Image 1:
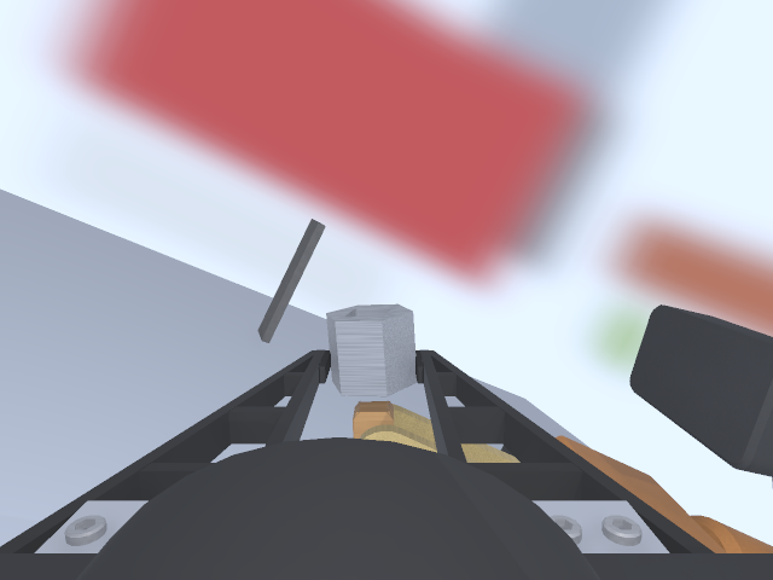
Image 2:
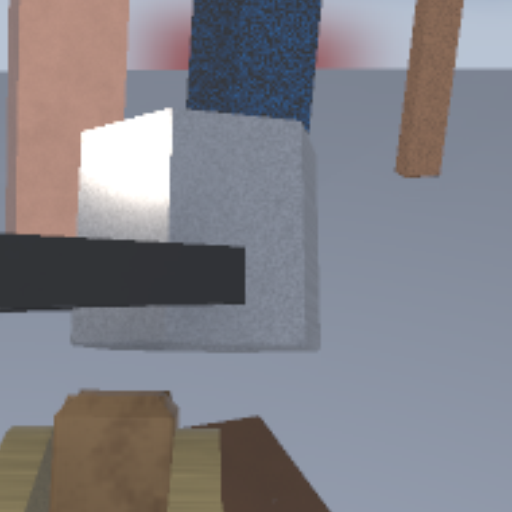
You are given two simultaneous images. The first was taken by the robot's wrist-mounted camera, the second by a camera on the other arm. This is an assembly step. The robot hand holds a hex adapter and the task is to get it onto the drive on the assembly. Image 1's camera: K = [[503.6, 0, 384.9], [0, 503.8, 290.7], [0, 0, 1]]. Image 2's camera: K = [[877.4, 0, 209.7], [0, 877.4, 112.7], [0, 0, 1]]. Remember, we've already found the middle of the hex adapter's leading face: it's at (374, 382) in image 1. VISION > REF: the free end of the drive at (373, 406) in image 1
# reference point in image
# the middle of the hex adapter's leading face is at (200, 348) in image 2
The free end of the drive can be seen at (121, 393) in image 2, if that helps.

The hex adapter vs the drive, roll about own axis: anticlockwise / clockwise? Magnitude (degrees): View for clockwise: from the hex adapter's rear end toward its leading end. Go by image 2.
12° clockwise
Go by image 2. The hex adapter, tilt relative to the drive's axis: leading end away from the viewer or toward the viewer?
toward
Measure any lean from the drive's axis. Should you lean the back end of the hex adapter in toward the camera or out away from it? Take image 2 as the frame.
toward
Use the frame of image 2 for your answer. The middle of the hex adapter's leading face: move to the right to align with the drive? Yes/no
no
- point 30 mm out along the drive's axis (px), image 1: (371, 313)
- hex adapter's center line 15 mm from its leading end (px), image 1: (370, 338)
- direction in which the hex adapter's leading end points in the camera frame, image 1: [0.07, 0.98, 0.16]
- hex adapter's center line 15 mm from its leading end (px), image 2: (202, 216)
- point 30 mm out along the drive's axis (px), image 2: (130, 130)
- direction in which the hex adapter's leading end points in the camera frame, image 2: [-0.01, 0.96, -0.29]
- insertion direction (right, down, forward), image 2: [-0.01, 0.97, -0.24]
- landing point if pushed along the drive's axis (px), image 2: (199, 394)
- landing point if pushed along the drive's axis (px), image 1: (374, 396)
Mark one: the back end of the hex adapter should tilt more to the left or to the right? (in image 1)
right
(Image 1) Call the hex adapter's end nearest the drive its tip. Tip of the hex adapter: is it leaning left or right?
Right.
